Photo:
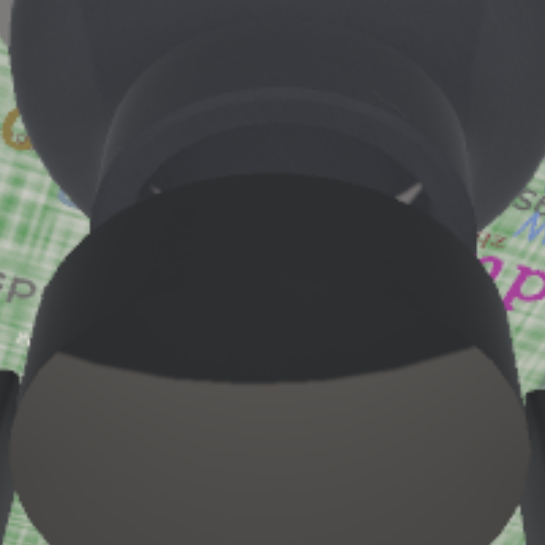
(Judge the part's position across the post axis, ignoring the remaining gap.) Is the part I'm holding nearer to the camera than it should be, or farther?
It's nearer than it should be.
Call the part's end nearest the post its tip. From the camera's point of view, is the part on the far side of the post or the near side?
The near side
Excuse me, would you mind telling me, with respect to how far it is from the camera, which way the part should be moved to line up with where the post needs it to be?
Farther from the camera
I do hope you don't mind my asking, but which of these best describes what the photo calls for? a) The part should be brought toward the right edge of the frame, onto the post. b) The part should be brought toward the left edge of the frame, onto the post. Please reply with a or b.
a
